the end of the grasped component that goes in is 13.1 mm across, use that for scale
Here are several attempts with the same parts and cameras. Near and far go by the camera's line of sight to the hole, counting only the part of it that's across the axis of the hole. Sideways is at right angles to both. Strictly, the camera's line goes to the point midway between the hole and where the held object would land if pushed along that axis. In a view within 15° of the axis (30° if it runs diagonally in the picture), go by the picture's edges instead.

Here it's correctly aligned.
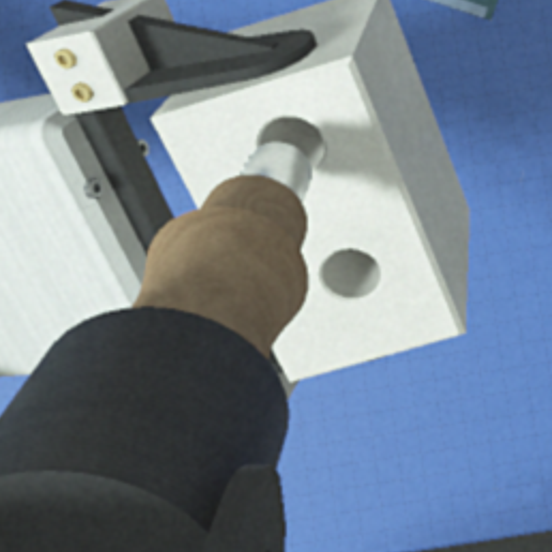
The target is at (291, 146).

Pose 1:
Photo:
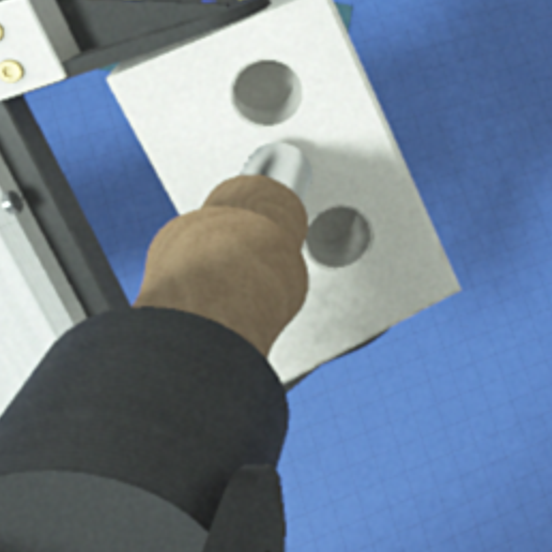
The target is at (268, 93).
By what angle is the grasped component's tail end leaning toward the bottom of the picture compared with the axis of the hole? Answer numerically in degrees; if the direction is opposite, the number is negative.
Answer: +13

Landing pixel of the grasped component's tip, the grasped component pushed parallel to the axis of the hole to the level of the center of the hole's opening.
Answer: (278, 167)

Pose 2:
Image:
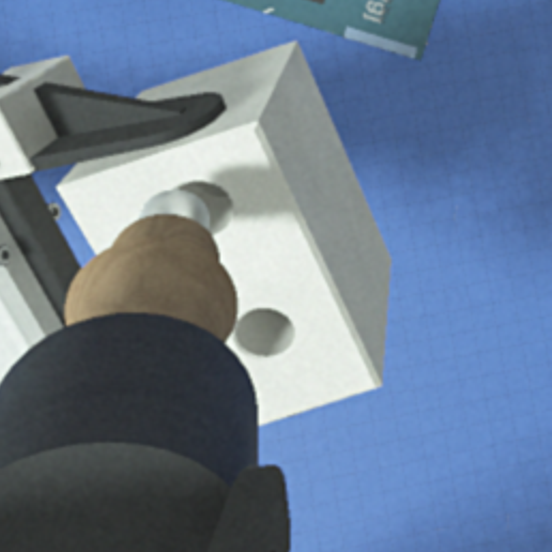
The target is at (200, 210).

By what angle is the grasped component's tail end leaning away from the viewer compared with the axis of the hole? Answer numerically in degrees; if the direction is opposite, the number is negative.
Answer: -9

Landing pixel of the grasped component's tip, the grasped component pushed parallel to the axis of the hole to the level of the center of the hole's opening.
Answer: (190, 191)

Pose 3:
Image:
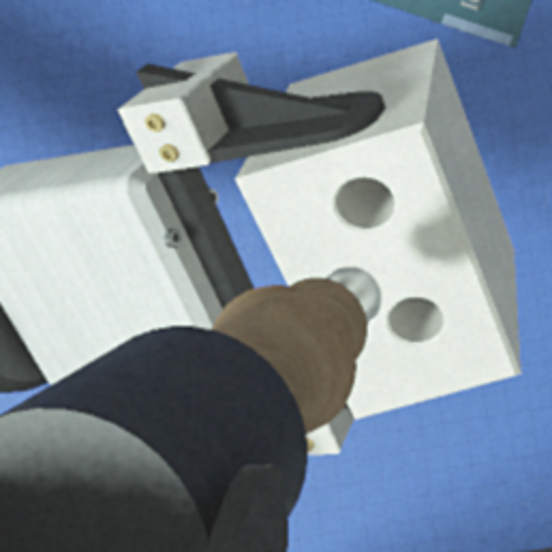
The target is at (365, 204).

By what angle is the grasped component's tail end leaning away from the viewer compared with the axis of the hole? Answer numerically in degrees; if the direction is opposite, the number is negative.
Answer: -16

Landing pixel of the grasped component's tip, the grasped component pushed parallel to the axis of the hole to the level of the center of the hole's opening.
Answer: (366, 237)

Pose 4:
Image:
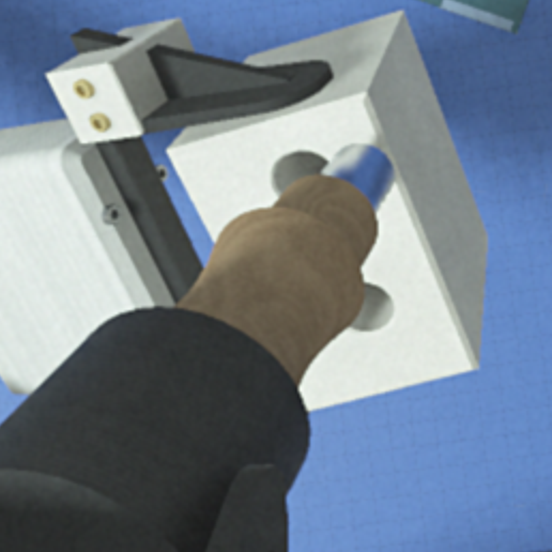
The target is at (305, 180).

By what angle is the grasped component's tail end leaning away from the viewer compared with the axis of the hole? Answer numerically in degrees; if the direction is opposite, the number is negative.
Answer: +4

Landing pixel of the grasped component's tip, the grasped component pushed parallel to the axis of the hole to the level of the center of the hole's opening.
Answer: (371, 152)

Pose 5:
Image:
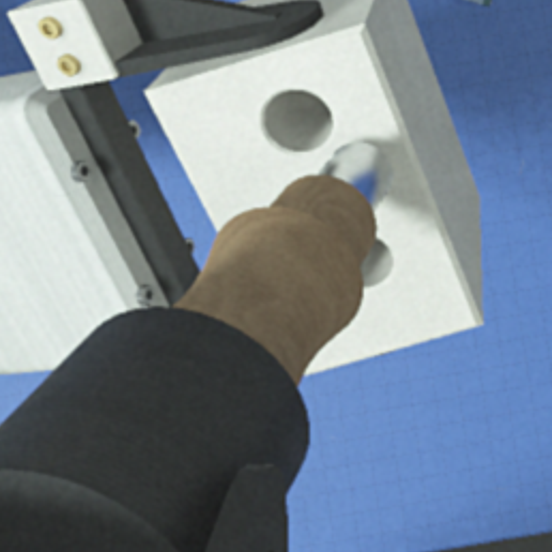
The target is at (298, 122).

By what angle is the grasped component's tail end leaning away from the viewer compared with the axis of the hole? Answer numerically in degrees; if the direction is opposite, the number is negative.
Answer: +5

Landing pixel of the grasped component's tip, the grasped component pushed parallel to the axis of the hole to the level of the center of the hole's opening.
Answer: (363, 166)

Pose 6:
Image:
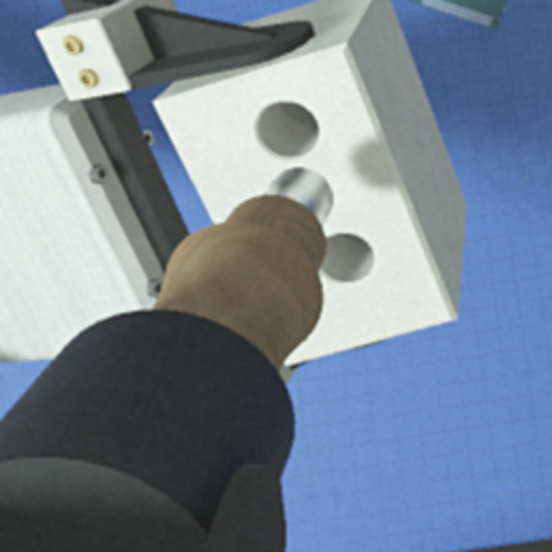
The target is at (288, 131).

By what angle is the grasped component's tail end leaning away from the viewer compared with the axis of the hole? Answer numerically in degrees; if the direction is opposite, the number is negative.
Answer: -1

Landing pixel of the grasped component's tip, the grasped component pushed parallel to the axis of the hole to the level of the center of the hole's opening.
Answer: (319, 158)

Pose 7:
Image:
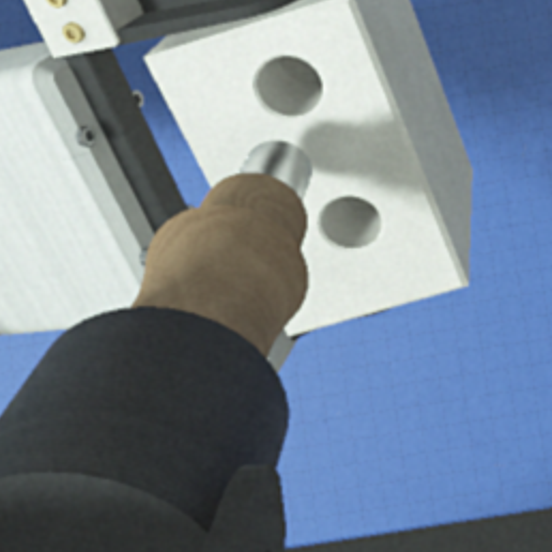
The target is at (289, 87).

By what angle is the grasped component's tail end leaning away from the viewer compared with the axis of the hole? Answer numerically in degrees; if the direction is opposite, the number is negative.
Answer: 0

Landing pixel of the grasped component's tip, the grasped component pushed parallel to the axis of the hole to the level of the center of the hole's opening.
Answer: (290, 144)
